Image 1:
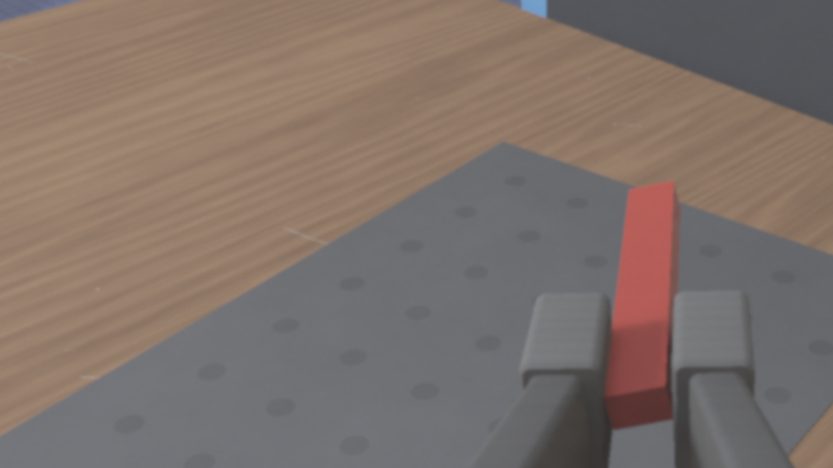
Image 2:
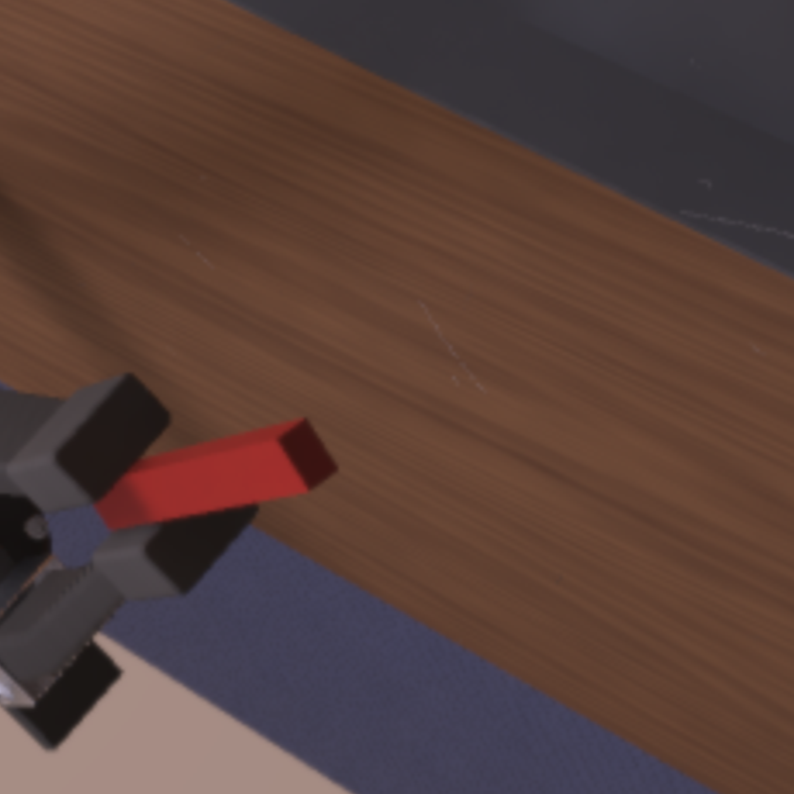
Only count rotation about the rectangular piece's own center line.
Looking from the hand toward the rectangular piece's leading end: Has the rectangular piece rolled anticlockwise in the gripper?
yes
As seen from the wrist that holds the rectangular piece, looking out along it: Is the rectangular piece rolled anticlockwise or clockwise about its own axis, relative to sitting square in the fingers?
anticlockwise
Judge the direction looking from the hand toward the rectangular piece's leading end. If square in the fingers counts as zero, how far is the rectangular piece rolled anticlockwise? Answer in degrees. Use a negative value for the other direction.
12
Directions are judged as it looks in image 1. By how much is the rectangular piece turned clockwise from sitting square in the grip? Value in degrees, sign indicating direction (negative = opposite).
-12
